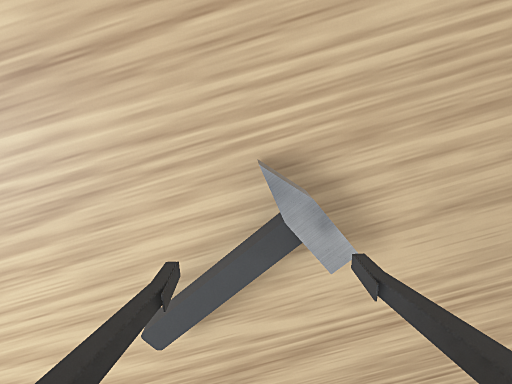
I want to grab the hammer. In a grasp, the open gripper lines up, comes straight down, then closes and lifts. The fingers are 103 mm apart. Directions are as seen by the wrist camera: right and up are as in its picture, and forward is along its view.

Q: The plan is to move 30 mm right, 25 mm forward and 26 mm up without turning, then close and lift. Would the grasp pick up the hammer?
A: Yes.
